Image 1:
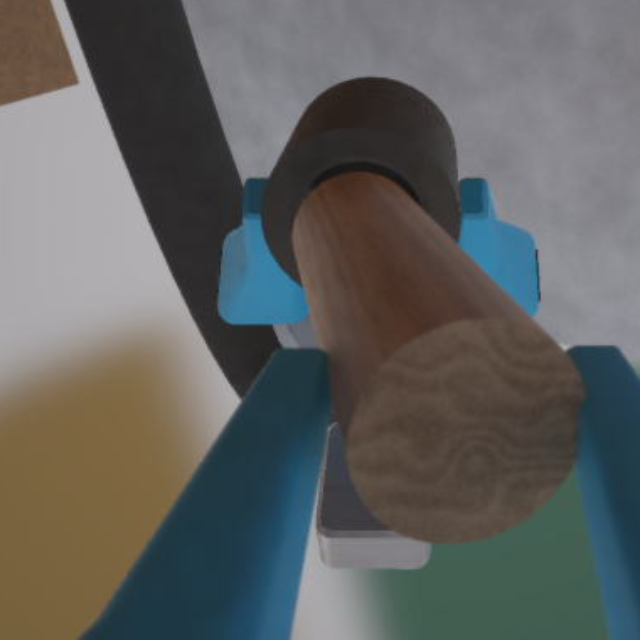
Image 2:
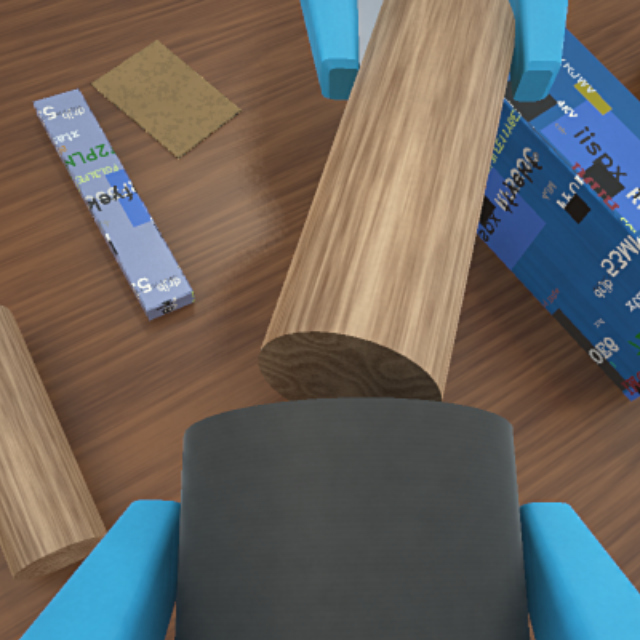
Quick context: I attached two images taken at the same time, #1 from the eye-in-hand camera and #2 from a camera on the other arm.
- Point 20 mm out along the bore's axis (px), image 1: [351, 269]
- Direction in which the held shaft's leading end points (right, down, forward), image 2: [-0.23, 0.87, -0.44]
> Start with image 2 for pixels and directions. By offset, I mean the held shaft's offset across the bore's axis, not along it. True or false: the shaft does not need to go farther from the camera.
True
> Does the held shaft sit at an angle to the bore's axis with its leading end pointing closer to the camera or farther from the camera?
Closer
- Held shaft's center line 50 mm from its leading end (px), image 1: [412, 330]
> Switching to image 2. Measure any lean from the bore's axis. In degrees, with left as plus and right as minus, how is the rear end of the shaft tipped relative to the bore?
-15°
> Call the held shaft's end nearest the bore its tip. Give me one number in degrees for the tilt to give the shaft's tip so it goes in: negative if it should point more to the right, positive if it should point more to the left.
-15°
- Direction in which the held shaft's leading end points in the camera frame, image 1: [-0.25, -0.25, 0.94]
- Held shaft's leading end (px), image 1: [357, 234]
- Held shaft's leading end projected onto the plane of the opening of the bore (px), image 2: [350, 442]
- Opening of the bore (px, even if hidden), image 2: [349, 440]
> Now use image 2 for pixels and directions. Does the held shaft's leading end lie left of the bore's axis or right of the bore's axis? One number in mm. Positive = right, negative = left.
0.1
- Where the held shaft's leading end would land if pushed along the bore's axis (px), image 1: [361, 217]
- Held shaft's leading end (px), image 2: [348, 385]
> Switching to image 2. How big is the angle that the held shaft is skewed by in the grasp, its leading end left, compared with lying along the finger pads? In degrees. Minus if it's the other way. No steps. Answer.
15
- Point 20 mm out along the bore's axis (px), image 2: [346, 303]
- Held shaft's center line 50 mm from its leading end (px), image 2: [417, 137]
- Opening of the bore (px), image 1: [360, 222]
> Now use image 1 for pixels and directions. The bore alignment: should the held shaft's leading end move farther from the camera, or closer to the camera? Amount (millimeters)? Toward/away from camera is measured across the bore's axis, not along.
Farther, 1.3 mm
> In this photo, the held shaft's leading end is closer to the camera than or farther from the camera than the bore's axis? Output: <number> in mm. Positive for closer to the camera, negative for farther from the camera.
1.3
